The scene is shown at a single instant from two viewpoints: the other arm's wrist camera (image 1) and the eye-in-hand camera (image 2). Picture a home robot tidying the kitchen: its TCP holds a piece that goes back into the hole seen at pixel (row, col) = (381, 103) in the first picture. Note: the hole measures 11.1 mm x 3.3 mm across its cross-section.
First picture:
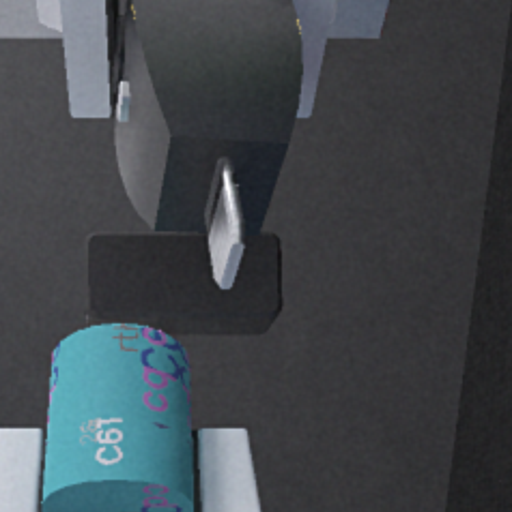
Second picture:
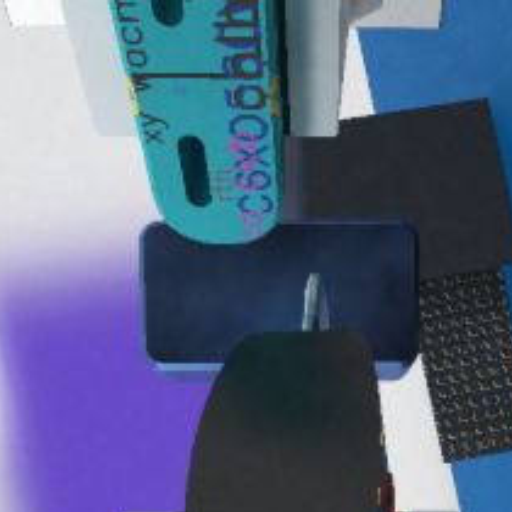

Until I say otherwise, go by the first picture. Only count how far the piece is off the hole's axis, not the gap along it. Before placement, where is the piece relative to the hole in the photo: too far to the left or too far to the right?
It's too far to the right.
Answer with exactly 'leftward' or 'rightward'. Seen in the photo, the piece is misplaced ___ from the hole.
rightward
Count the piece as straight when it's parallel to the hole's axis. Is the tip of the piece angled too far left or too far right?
Too far right
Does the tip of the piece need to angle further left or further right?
Further left
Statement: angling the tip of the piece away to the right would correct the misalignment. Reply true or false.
false
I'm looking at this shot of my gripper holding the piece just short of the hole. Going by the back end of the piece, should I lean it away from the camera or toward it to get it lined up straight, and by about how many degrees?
Toward the camera, 3°
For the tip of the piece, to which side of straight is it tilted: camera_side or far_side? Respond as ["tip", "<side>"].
["tip", "camera_side"]
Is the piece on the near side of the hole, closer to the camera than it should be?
Yes
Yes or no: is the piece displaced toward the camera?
Yes
